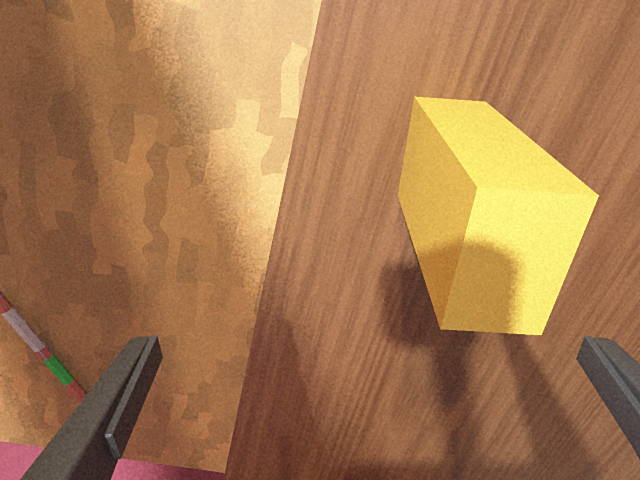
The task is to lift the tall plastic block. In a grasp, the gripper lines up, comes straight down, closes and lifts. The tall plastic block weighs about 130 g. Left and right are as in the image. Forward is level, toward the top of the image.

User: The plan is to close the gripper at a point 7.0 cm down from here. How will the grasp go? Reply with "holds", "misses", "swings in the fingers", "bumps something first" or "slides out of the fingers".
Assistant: bumps something first
